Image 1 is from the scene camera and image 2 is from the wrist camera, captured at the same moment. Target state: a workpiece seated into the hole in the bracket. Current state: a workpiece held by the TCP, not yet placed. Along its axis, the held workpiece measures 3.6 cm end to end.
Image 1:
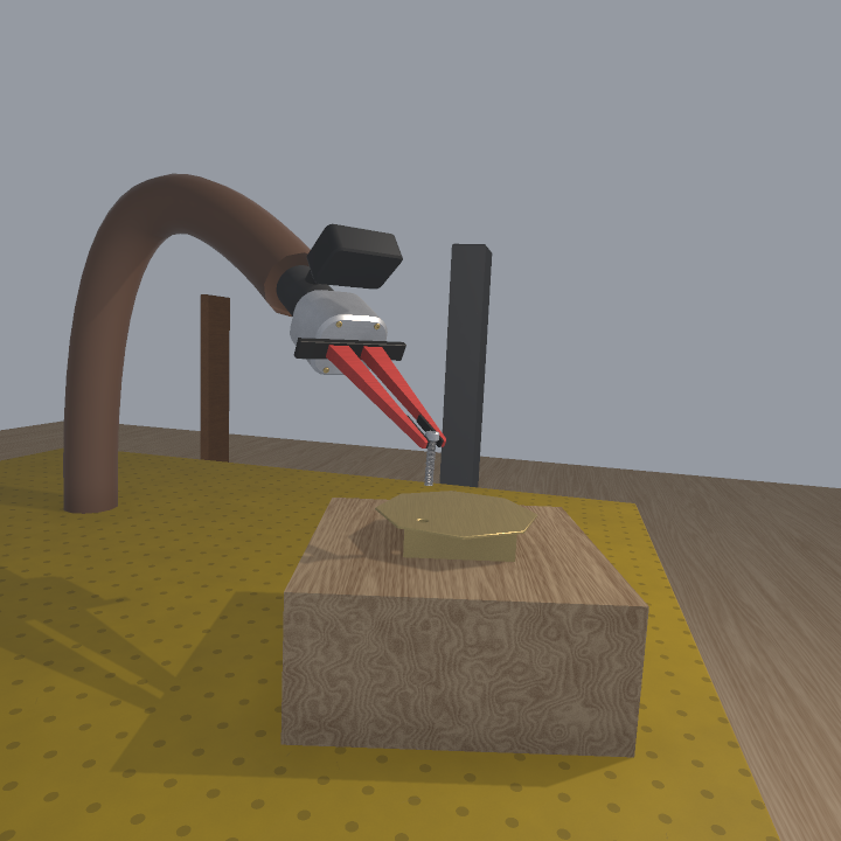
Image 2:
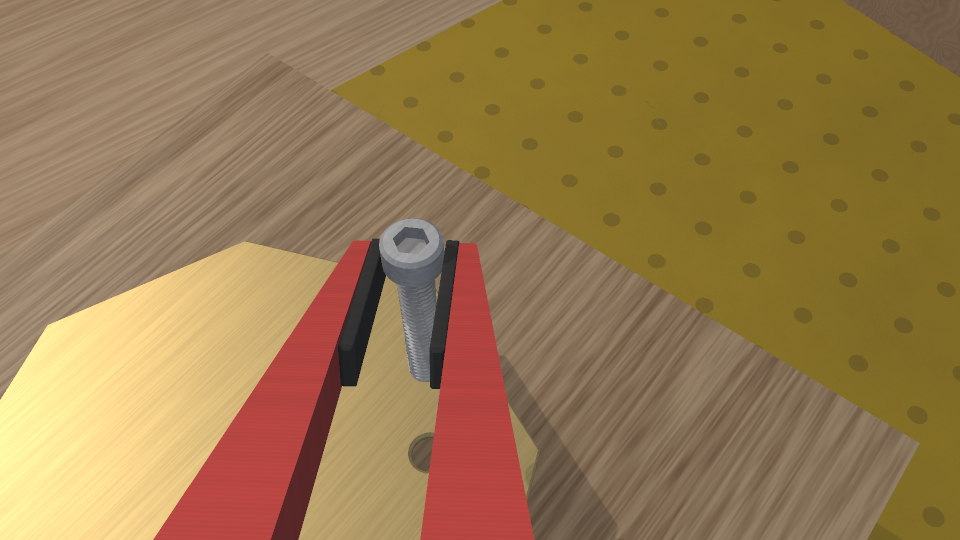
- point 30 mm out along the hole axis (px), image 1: x=424, y=477
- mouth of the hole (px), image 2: x=430, y=452
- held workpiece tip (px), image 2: x=425, y=368
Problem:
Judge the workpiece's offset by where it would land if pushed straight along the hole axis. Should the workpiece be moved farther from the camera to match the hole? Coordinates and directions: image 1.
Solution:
Yes
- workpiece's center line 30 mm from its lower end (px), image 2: x=414, y=266
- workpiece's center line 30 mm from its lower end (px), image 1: x=431, y=441
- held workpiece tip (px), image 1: x=428, y=485
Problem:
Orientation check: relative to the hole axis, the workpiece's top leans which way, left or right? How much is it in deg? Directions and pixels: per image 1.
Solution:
right, 1°
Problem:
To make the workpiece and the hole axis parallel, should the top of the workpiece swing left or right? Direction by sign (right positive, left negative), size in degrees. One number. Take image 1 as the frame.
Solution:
-1
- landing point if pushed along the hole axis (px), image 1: x=426, y=522
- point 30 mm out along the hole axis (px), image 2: x=420, y=382
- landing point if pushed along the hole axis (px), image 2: x=433, y=429
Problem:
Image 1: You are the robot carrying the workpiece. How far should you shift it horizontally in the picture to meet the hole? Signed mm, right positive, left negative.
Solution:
-2.8 mm
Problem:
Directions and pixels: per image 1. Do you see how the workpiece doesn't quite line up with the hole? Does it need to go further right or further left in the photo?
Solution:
It needs to go further left.
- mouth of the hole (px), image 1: x=422, y=520
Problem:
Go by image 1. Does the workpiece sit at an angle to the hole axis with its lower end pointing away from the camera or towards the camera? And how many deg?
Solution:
away, 2°
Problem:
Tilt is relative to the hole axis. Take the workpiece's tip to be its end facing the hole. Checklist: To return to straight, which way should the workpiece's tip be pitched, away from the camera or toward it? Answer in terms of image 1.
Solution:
The tip should be pitched 2° toward the camera.
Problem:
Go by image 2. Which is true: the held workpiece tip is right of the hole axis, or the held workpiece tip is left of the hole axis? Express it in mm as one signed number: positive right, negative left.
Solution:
1.2
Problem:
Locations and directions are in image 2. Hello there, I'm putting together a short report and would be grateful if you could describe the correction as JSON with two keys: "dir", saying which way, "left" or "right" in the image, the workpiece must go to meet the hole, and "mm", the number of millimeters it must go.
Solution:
{"dir": "left", "mm": 1.2}
